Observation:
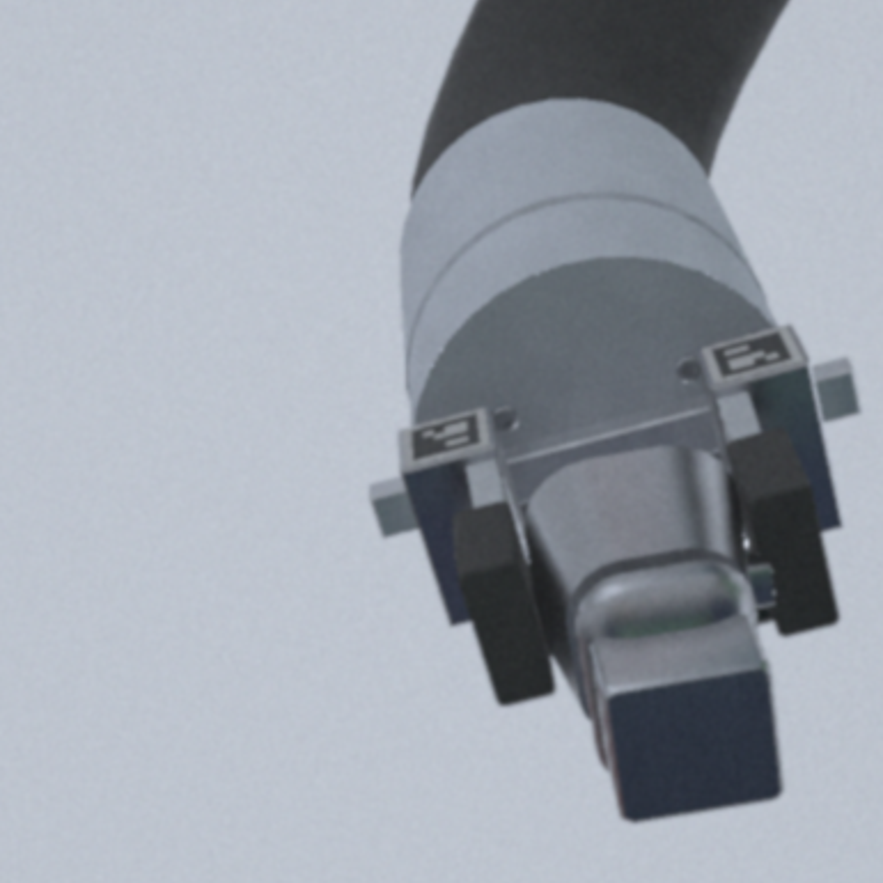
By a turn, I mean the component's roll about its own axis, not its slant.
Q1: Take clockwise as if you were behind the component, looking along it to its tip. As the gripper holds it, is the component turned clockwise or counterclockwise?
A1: Counterclockwise
